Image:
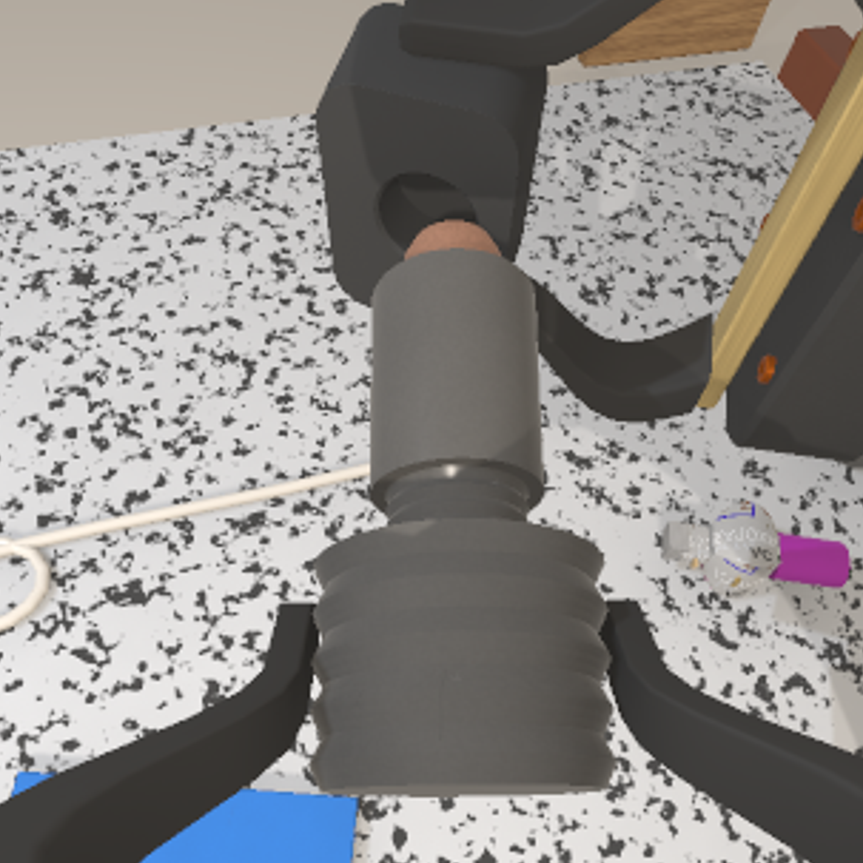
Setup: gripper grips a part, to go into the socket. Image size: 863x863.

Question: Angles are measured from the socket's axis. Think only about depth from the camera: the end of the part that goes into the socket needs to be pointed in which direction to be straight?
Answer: Away from the camera
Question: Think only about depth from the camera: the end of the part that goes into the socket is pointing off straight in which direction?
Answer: Toward the camera
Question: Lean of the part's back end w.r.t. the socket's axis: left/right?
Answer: right
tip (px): (452, 250)
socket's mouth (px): (426, 223)
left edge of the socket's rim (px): (379, 201)
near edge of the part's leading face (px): (464, 221)
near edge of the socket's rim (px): (441, 182)
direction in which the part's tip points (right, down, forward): [-0.01, -0.97, 0.24]
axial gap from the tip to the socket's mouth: 3.3 mm
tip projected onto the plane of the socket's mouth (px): (457, 236)
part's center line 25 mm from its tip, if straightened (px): (409, 368)
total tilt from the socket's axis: 18 degrees
